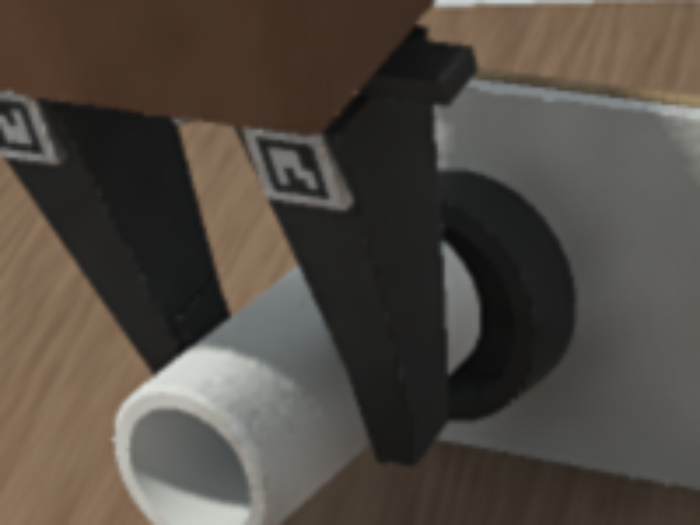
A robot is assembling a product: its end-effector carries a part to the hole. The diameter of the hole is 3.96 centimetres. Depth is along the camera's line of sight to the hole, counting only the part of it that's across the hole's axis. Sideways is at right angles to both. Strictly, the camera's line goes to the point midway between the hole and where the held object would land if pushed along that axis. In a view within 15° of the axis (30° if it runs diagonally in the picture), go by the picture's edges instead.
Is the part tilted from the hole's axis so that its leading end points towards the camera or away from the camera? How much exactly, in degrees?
towards, 4 degrees
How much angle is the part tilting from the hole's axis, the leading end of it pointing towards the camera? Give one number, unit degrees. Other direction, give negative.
4
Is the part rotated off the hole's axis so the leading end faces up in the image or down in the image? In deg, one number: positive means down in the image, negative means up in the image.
-5
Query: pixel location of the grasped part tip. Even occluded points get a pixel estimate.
(404, 294)
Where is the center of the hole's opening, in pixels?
(432, 309)
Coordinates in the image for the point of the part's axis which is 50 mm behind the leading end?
(258, 416)
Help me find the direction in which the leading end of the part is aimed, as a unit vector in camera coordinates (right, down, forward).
[0.45, -0.35, 0.82]
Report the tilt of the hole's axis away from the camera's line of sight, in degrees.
41 degrees
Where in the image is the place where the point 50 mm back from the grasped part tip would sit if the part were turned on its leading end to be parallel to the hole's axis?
(257, 390)
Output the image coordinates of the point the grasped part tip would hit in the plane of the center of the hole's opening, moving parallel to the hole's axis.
(423, 281)
